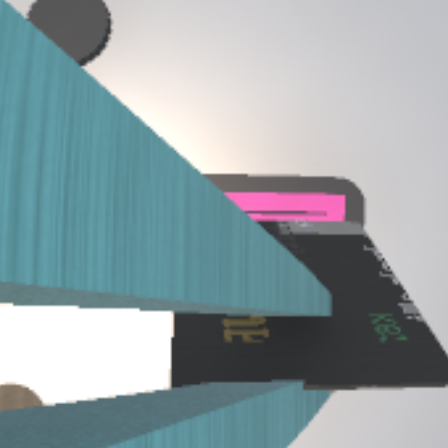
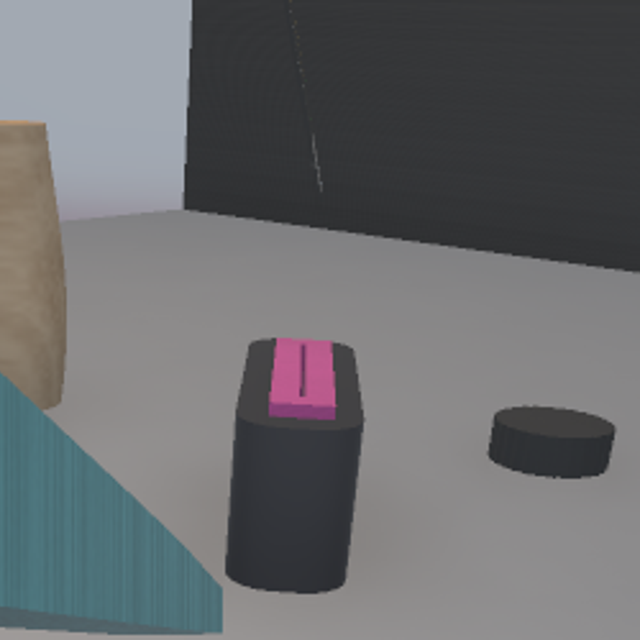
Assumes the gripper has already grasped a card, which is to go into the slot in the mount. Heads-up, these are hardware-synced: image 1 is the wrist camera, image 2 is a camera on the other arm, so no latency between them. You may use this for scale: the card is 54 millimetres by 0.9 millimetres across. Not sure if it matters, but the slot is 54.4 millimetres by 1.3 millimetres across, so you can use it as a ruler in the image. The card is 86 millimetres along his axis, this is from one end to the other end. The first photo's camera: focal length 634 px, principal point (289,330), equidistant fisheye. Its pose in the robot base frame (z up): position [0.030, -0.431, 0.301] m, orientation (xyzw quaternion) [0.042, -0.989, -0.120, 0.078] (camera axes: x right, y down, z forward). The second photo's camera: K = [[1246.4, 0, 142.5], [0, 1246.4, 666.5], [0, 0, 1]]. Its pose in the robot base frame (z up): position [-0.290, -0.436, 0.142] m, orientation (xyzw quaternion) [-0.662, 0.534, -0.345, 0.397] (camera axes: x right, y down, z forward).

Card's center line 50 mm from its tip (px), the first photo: (294,296)
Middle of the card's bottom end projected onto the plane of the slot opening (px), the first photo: (257,212)
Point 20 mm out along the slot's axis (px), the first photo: (258,215)
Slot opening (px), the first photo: (252,212)
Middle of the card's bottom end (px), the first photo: (270,221)
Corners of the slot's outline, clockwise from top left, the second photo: (301,345), (306,345), (305,396), (299,395)
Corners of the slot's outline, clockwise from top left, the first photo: (179,209), (324,211), (324,215), (179,213)
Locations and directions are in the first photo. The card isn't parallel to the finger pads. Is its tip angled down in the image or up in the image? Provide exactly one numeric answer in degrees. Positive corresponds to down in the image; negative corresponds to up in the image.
-30
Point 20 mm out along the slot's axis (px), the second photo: (311,281)
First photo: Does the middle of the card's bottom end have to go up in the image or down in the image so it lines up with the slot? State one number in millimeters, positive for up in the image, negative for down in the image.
0
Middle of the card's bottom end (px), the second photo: (319,185)
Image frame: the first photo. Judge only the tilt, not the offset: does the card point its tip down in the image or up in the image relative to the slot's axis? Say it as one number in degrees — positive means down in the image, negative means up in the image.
-16
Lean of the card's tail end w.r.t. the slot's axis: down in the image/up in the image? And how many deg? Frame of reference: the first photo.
Down, 16 degrees
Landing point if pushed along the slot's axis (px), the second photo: (303,370)
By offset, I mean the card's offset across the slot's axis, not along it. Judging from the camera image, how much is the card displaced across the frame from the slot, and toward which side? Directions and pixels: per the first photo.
2 mm toward the right
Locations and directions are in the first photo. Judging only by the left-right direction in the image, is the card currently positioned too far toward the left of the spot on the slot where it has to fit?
No
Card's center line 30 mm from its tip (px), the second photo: (294,38)
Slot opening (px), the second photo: (303,368)
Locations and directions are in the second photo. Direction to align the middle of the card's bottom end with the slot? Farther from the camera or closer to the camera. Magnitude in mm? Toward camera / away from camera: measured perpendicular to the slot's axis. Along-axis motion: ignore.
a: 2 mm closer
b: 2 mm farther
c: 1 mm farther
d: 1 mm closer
b
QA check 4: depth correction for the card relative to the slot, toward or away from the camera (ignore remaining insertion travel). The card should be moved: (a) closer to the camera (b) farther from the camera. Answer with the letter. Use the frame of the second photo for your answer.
b
